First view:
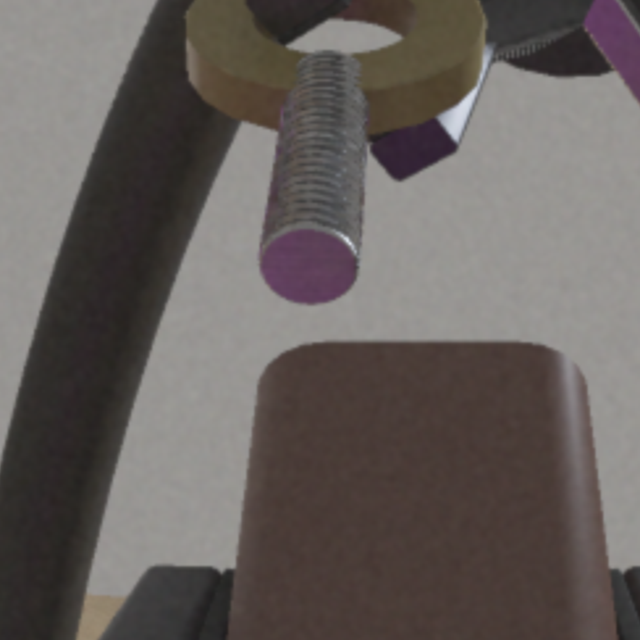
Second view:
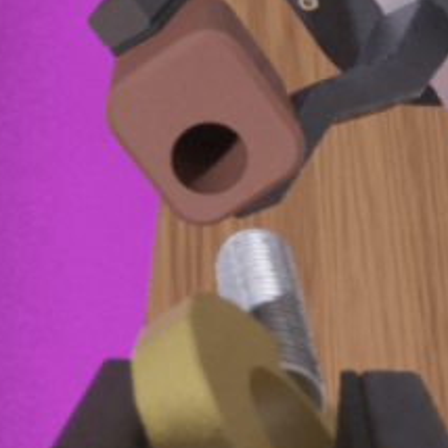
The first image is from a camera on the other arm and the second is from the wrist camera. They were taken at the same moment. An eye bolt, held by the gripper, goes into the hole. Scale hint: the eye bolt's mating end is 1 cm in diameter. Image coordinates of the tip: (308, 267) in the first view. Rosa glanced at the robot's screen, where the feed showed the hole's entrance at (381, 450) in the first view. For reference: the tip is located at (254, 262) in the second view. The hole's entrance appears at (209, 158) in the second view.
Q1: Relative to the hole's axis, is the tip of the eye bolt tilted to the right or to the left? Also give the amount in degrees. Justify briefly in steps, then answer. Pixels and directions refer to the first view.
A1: Tip at (308, 267)
50 mm back along its center line: (336, 23)
If it were straight, that would be at (335, 21)
The difference has a component of 1.9 px to the right
At about 8.01 px/mm, that's 1.9 / 8.01 = 0.2 mm
Its tail end leans asin(0.2 / 50) = 0° that way
Answer: 0°
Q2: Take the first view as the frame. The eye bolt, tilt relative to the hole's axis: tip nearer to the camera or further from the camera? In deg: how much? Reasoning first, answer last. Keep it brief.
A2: Tip at (308, 267)
50 mm back along its center line: (336, 23)
If it were straight, that would be at (335, 21)
The difference has a component of 2.1 px further from the camera
At about 7.05 px/mm, that's 2.1 / 7.05 = 0.3 mm
Its tail end leans asin(0.3 / 50) = 0° that way
Answer: 0°
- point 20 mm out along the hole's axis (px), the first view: (386, 297)
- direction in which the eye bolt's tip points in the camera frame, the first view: [0.00, 0.65, -0.76]
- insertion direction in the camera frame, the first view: [0.00, 0.66, -0.75]
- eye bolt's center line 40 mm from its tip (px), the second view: (282, 437)
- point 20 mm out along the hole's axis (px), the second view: (214, 210)
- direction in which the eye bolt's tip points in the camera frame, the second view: [-0.08, -0.37, 0.93]
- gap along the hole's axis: 23.8 mm
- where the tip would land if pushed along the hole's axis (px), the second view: (242, 195)
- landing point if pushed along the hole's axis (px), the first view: (291, 444)
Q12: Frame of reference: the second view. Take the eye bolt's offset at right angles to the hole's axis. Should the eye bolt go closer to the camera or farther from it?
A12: Closer
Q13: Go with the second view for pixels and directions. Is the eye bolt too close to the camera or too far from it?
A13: Too far
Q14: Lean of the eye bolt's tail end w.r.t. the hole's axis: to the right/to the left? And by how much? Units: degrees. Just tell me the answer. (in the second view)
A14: 0°
